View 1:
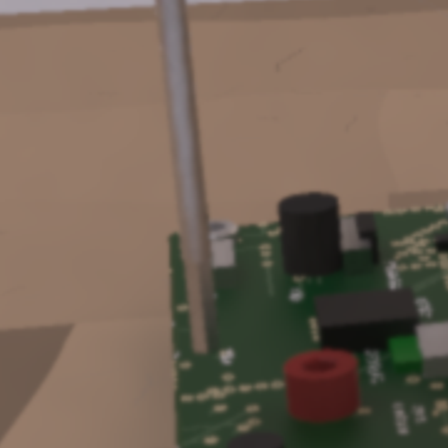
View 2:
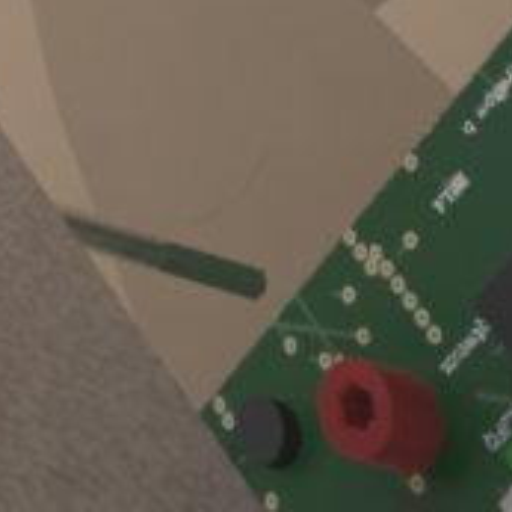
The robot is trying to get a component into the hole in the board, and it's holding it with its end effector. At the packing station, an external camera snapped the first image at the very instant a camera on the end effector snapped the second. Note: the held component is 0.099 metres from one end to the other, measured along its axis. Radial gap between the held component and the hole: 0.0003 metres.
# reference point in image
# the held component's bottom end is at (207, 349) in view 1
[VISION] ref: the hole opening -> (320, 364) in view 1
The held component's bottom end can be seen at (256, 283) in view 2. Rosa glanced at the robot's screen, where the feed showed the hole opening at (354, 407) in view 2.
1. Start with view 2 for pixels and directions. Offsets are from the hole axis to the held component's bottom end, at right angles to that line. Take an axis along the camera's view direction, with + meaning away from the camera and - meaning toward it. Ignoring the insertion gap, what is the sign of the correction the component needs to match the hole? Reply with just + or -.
-
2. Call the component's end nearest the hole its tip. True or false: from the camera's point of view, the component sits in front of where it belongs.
False
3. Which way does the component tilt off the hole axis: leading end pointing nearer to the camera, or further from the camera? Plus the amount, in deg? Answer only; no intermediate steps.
0°
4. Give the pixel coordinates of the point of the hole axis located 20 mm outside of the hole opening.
(137, 342)
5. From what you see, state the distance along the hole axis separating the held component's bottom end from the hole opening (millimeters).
2.8 mm
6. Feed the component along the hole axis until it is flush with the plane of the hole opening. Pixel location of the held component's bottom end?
(284, 291)
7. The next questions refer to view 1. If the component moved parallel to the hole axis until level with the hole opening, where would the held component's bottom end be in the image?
(209, 374)
